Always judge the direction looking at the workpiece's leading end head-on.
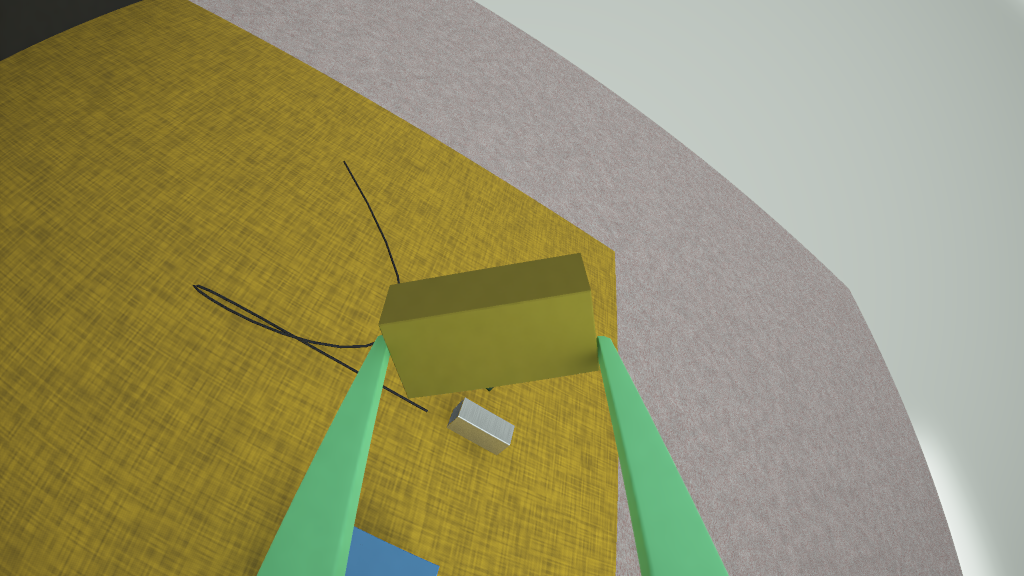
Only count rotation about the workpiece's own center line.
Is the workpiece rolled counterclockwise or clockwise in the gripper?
Clockwise

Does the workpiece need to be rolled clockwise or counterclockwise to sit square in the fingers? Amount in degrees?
12 degrees counterclockwise

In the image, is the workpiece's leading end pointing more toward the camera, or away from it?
Away
